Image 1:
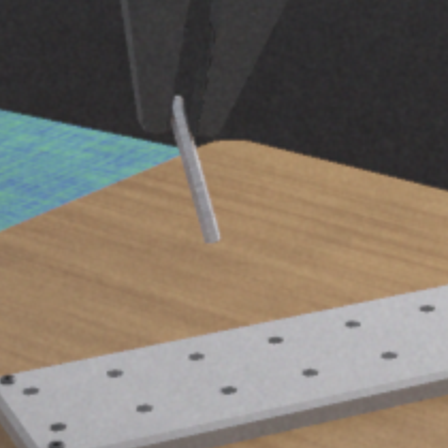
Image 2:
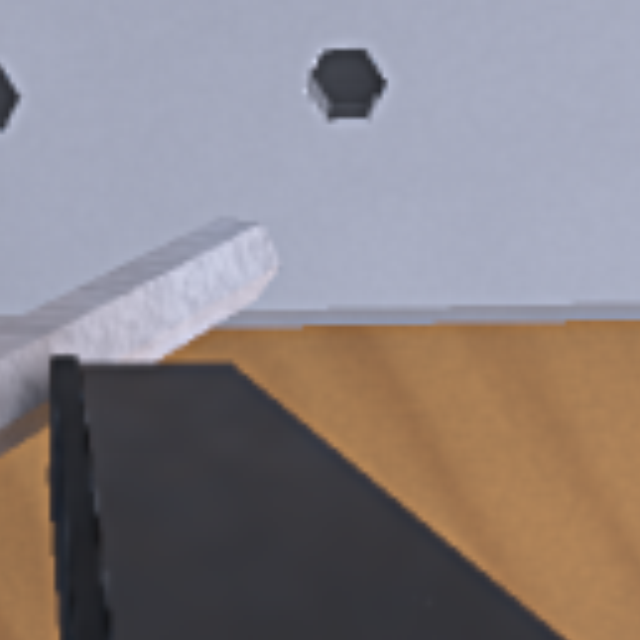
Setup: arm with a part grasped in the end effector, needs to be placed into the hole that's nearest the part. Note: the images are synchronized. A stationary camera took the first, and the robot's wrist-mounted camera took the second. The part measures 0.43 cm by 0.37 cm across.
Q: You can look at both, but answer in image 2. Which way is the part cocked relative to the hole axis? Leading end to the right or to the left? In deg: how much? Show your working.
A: Leading end at (239, 257)
20 mm back along its center line: (95, 336)
If it were straight, that would be at (194, 382)
The difference has a component of 100.4 px to the left
At about 24.67 px/mm, that's 100.4 / 24.67 = 4.1 mm
Its tail end leans asin(4.1 / 20) = 12° that way, so its leading end points to the right
Answer: right, 12 deg
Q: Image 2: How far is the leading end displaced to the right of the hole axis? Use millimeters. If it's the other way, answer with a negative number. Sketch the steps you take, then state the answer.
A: Leading end at (239, 257), hole at (344, 84)
Gap along the axis ≈ 42.9 mm
Pushed straight in, it lands at (302, 88)
Its miss has a component of 42.4 px to the left
Scale that way ≈ 15.91 px/mm
Offset = 42.4 / 15.91 = 2.7 mm
Answer: -2.7
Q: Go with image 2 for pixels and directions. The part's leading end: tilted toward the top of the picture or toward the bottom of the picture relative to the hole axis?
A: down
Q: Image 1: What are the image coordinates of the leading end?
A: (212, 240)
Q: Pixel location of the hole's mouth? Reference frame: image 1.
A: (228, 390)
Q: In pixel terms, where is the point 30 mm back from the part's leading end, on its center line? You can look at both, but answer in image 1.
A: (182, 132)
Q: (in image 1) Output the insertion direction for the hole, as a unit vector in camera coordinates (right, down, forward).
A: [0.03, 0.93, 0.38]
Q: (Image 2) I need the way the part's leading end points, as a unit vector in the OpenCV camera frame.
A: [0.37, -0.19, 0.91]
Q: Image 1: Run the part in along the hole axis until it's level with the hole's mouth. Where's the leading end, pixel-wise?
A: (218, 392)
